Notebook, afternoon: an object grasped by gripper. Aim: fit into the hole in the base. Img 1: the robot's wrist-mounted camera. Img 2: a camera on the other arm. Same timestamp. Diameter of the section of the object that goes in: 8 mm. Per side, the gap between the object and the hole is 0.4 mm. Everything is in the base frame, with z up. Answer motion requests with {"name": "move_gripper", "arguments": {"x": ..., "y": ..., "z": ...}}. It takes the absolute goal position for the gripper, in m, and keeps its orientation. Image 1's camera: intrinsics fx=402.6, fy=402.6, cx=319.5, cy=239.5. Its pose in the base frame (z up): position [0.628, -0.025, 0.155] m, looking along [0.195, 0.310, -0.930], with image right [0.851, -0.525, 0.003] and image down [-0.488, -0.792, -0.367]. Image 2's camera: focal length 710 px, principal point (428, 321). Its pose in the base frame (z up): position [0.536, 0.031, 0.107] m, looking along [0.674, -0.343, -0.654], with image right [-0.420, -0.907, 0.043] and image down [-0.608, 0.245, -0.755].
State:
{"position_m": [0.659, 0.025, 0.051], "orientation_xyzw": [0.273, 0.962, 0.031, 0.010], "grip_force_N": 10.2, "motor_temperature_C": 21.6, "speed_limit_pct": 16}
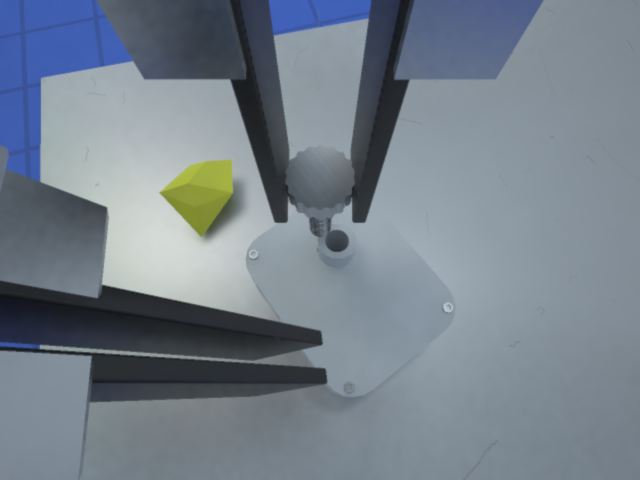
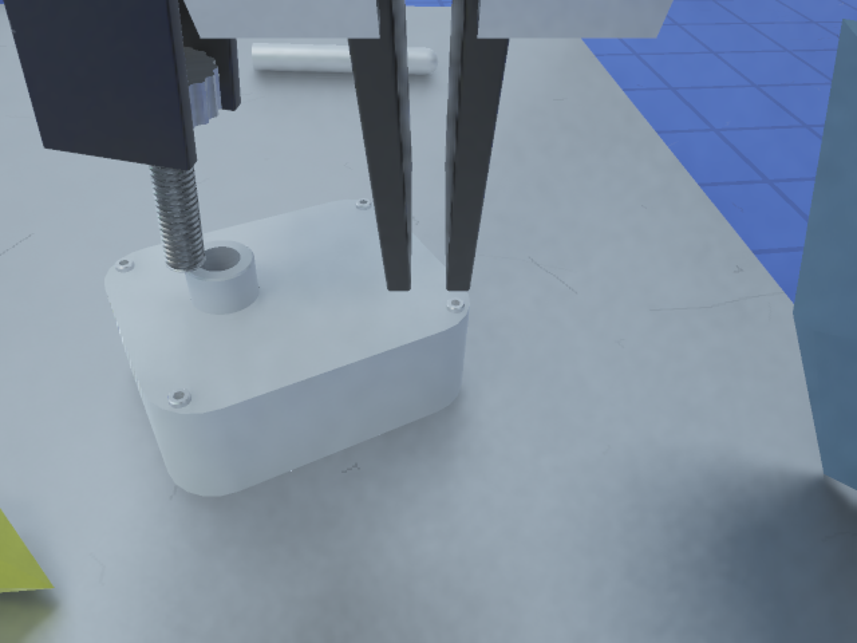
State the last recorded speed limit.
16%
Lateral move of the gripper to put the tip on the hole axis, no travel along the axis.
{"name": "move_gripper", "arguments": {"x": 0.662, "y": 0.018, "z": 0.051}}
